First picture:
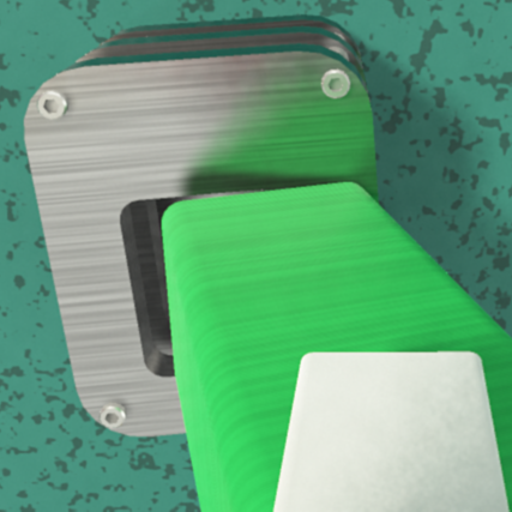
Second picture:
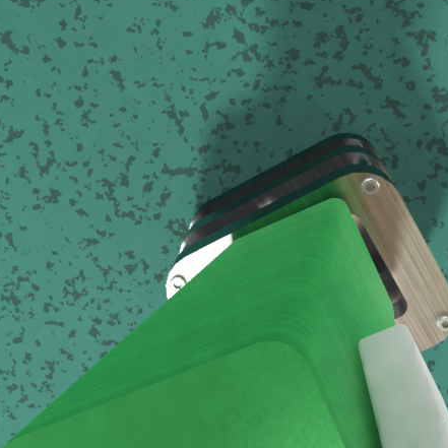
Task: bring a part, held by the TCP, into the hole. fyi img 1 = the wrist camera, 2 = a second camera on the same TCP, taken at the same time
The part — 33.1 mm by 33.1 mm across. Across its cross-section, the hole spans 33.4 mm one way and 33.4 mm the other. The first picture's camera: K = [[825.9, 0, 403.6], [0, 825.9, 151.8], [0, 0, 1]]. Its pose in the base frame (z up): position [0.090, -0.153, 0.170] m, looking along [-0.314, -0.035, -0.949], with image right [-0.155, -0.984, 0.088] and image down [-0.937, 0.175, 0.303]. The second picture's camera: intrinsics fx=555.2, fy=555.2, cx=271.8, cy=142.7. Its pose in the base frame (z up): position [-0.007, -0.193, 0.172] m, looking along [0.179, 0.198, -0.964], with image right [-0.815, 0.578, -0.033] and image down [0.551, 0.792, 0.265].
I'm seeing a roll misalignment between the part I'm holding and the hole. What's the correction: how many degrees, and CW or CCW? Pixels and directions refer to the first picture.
3° CCW
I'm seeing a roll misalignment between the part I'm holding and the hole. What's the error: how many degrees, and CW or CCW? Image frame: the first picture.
3° CW
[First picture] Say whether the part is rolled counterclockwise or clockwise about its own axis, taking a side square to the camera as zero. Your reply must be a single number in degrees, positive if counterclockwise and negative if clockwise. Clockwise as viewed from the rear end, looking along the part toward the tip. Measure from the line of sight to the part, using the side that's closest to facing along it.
-21
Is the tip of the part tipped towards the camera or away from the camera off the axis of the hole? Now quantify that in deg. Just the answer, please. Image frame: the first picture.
5° away
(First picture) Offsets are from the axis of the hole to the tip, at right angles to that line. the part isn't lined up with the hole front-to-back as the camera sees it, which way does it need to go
back, away from the camera
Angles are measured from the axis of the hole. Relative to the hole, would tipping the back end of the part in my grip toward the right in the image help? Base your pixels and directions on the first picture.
No
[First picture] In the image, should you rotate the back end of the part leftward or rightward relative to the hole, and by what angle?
Leftward, 14°
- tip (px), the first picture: (272, 286)
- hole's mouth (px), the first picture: (231, 284)
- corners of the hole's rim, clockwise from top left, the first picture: (116, 201), (321, 184), (337, 360), (147, 379)
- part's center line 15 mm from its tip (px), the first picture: (292, 327)
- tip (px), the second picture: (309, 278)
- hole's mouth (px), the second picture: (326, 289)
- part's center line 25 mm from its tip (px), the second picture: (297, 311)
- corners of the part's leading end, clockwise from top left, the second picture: (225, 244), (341, 193), (397, 315), (278, 361)
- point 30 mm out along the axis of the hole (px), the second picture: (335, 362)
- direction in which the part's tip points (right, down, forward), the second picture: [0.17, -0.04, 0.98]
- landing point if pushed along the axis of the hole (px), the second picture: (308, 269)
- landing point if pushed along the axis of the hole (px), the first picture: (273, 273)
